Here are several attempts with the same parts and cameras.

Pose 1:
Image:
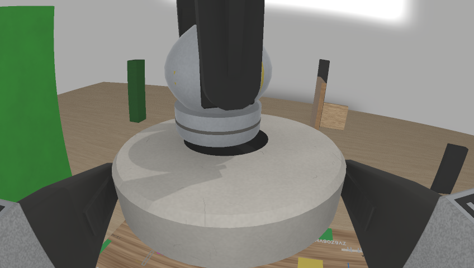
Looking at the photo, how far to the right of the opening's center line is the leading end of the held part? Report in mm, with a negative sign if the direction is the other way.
-2.8

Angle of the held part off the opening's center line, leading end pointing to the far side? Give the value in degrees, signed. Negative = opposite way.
4

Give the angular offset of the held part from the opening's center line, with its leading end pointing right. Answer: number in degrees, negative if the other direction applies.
-1

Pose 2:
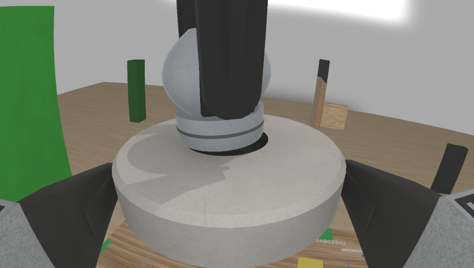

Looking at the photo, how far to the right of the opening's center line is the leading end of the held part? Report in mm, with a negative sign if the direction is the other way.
-1.7

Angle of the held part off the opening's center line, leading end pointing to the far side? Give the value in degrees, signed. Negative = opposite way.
1

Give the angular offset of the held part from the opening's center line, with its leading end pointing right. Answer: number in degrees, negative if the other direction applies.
3

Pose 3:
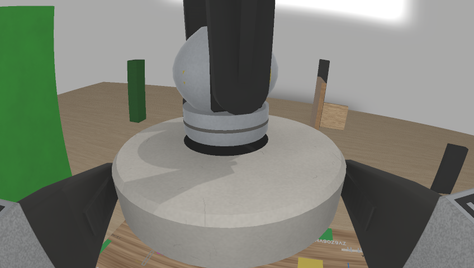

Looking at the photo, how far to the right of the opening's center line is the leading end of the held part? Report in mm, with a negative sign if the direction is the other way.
0.1

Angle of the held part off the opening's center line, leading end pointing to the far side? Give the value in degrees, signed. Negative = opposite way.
0

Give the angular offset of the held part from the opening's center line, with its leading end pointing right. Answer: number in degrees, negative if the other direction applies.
0

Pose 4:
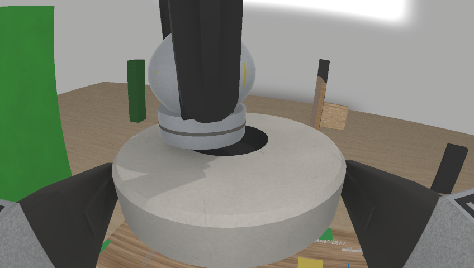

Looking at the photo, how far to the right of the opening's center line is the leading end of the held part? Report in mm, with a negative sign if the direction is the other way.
-8.2

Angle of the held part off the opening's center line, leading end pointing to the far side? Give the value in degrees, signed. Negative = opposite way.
-1

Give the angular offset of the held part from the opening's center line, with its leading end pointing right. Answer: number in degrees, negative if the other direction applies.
-2

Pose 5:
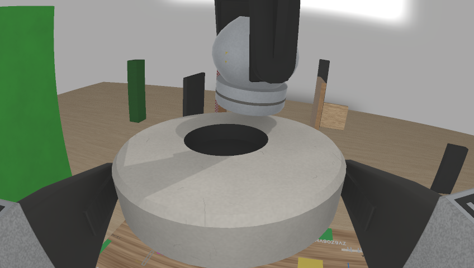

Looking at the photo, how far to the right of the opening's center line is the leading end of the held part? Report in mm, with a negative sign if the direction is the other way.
9.1

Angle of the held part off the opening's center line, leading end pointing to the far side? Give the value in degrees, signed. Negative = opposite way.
7

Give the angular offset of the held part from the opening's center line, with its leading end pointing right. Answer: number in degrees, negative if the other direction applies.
-6

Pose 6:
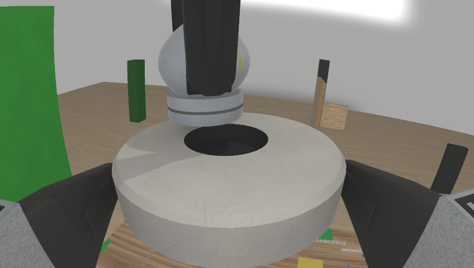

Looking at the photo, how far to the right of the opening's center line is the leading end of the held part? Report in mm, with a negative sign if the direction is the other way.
-7.4

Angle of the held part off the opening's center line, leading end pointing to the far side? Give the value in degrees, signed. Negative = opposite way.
0

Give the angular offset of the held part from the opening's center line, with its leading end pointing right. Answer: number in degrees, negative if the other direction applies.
0

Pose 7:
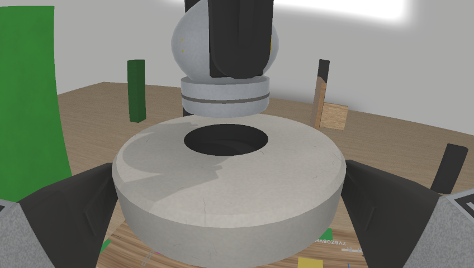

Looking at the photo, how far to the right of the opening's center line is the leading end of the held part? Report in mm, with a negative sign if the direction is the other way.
0.0

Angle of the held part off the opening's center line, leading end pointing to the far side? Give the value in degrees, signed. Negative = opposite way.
0

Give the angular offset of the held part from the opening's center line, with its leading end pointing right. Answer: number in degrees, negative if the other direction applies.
0

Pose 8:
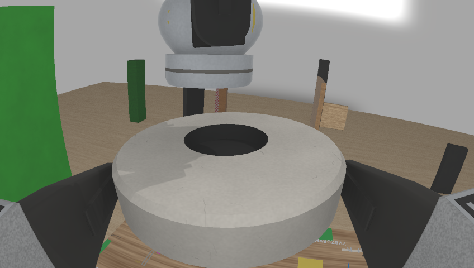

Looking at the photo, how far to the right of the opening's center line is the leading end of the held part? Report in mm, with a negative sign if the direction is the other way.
-5.6

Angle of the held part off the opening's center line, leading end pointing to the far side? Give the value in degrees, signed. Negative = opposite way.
-1

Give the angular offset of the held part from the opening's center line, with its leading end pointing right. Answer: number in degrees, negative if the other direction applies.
-2
